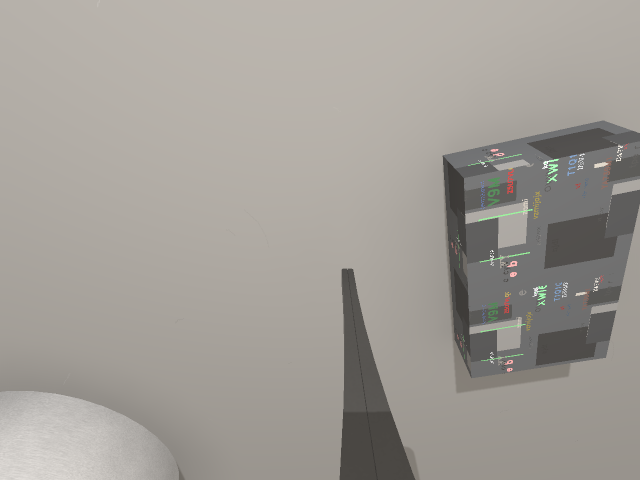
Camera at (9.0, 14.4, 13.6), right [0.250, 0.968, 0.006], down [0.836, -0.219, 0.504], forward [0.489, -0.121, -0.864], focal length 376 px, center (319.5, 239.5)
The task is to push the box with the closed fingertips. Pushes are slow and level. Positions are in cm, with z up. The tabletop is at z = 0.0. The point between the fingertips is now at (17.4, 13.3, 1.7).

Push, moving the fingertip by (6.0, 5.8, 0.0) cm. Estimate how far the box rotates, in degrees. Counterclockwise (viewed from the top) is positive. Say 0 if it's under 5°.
18

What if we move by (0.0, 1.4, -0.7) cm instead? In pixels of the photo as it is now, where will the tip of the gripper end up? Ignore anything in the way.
(380, 255)

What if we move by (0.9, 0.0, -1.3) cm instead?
(349, 272)

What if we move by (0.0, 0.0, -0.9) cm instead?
(345, 259)

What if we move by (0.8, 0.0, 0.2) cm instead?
(351, 292)
